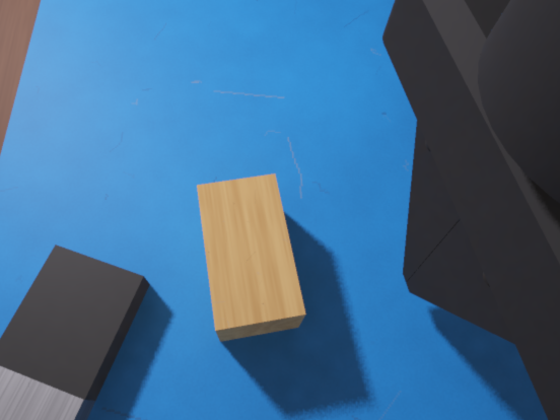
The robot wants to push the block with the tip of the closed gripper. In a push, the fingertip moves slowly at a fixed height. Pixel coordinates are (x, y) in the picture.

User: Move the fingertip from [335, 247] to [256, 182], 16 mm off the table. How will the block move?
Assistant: It slides, and turns counterclockwise by about 20° (seen from above).
